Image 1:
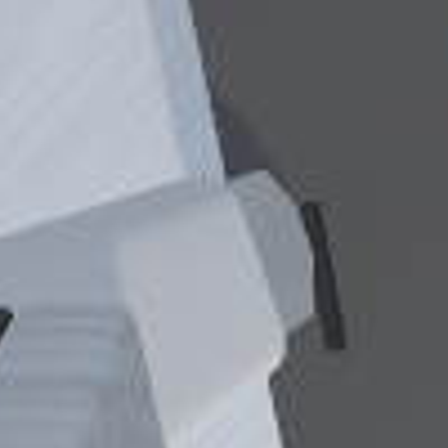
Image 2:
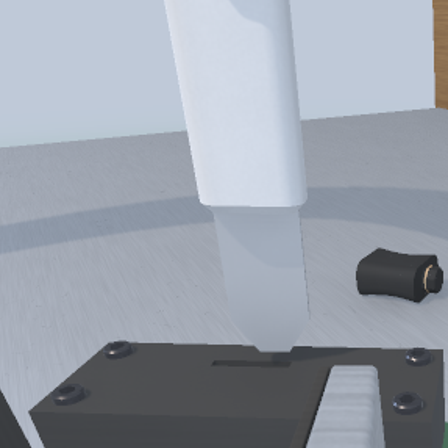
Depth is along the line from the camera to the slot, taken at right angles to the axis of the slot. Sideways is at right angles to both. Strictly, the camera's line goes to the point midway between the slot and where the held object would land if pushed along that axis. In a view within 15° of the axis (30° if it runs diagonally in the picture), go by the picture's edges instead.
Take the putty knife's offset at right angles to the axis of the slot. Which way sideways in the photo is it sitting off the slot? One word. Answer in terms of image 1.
left
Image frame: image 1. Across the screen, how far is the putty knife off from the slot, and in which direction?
1.3 mm to the left
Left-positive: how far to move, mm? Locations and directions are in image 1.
-1.3 mm
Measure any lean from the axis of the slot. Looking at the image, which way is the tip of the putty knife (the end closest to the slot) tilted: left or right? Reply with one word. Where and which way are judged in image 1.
right
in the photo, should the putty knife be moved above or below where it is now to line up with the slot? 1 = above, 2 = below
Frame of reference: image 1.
2
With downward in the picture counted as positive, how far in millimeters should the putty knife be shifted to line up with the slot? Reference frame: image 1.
+5.9 mm
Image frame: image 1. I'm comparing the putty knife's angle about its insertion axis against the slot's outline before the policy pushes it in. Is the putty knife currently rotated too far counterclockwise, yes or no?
Yes.
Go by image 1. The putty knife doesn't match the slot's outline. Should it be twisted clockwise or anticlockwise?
clockwise
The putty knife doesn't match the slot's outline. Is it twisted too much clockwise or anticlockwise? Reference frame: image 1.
anticlockwise
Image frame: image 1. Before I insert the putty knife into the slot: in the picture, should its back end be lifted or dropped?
Dropped
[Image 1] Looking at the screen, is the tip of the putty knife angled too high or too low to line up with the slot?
Too low
